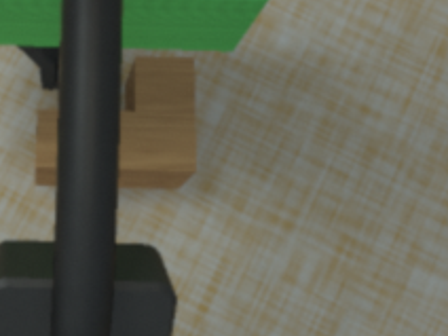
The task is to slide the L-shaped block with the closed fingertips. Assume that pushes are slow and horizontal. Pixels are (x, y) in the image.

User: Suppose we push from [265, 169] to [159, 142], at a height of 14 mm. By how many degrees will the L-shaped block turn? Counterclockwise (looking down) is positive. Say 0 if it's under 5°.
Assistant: 0
